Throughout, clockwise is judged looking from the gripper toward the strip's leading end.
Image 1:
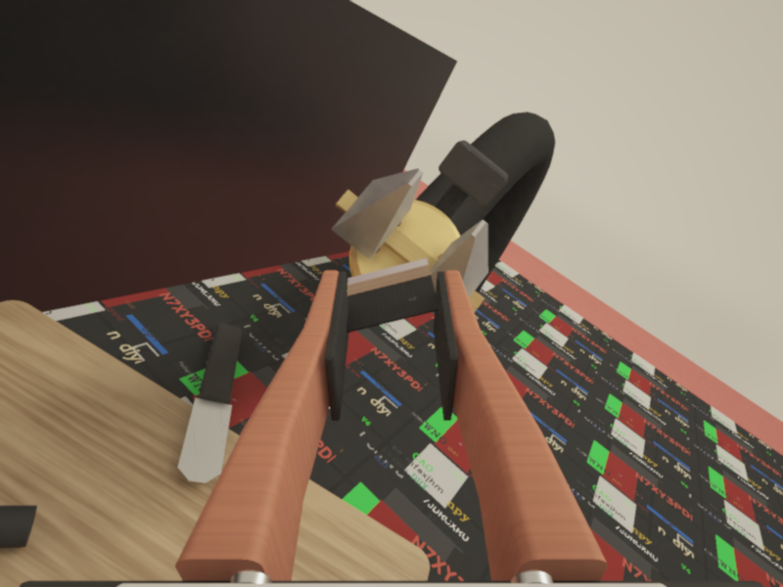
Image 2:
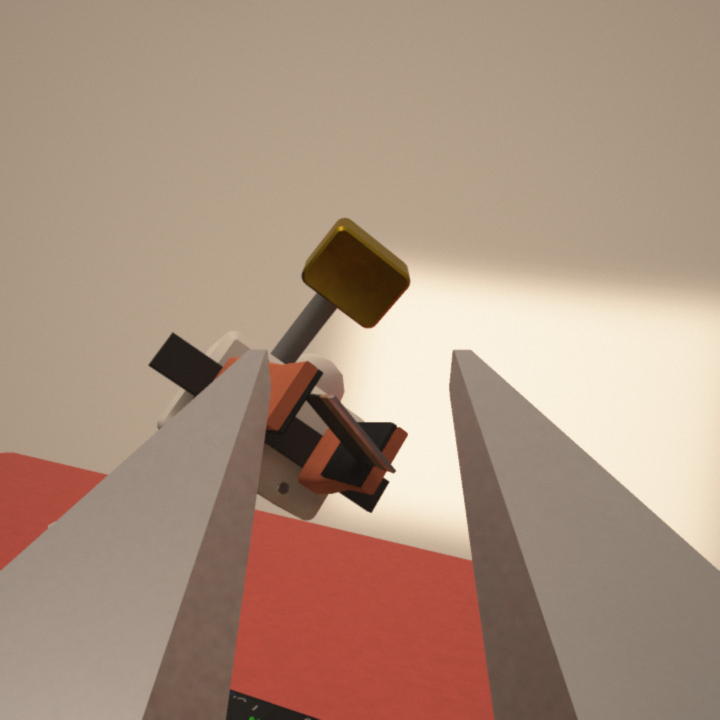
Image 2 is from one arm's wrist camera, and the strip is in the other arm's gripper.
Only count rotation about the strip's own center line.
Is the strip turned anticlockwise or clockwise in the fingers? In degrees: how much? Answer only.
15° anticlockwise

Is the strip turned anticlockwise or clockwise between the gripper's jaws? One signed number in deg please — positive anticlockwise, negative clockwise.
+15
